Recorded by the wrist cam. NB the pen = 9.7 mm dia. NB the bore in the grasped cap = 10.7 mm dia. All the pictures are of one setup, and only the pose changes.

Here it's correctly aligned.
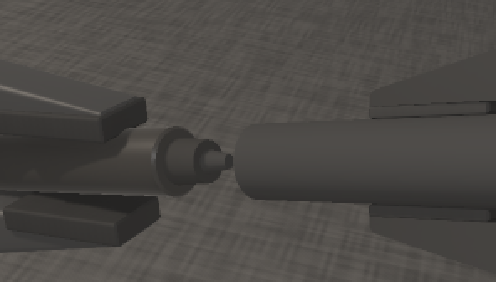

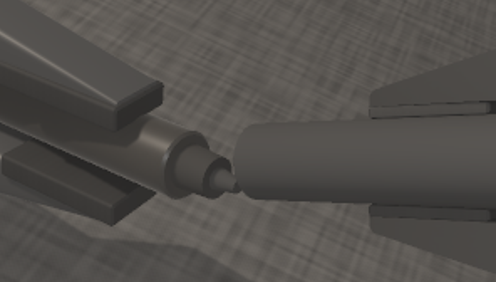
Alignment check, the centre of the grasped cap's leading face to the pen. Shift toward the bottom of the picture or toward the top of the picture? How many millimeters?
5.8 mm down
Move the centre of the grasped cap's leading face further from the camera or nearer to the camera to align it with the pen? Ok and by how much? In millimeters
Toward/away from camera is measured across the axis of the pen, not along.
2.5 mm further
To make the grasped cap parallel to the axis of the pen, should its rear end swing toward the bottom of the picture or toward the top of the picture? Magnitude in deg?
16° down
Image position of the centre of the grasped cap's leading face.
(257, 161)
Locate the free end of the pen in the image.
(238, 186)

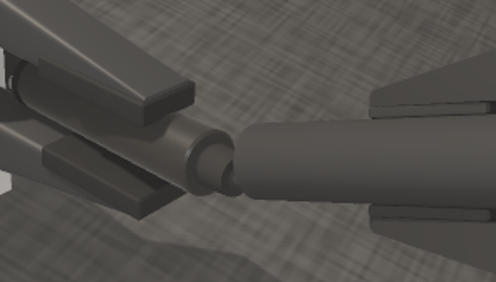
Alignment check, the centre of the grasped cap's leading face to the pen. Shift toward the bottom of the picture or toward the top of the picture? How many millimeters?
4.4 mm down
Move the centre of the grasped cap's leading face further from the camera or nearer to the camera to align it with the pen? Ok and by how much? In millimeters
5.2 mm further
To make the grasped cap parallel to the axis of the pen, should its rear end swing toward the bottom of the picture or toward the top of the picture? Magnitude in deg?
18° down
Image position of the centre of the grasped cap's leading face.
(257, 161)
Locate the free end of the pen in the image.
(255, 185)
